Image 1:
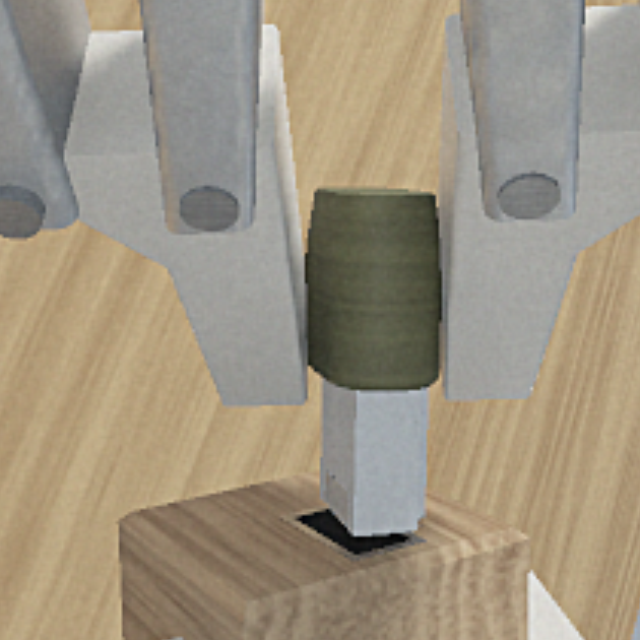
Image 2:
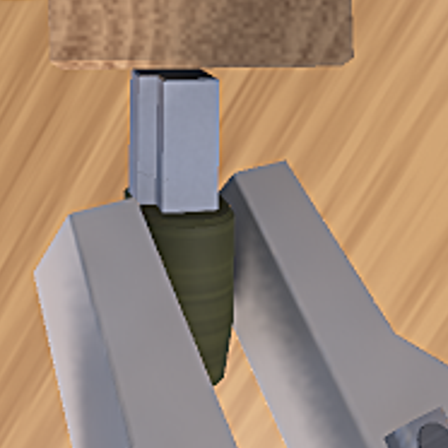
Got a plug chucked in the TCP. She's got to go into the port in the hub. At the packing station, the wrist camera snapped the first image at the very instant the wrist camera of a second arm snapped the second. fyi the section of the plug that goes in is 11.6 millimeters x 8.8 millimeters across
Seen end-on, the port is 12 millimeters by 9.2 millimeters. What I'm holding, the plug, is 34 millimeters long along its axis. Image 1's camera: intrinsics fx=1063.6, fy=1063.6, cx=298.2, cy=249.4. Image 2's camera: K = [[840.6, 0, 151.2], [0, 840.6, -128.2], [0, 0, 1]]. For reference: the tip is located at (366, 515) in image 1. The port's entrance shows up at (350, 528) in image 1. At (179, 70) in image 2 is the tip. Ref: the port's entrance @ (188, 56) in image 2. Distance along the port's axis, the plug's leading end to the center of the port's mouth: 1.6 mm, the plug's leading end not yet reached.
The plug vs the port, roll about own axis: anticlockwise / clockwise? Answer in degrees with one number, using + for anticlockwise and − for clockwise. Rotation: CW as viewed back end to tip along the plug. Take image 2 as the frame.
-16
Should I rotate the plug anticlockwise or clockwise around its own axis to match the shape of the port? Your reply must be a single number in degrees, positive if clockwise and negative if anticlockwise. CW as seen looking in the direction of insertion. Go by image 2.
-16
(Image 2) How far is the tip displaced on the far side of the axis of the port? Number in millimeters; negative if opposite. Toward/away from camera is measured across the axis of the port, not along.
-1.1
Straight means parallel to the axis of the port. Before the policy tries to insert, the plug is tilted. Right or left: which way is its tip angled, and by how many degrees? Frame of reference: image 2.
Right, 2 degrees
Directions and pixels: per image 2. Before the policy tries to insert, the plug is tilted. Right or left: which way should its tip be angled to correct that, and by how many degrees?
Left, 2 degrees
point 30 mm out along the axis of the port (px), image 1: (347, 242)
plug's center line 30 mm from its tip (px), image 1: (372, 226)
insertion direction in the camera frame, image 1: [0.02, 0.99, 0.12]
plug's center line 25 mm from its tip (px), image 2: (176, 282)
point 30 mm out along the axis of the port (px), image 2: (194, 307)
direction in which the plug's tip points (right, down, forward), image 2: [0.02, -1.00, 0.07]
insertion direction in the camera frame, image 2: [-0.02, -1.00, 0.07]
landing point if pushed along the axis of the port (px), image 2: (178, 57)
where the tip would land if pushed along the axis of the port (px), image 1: (366, 529)
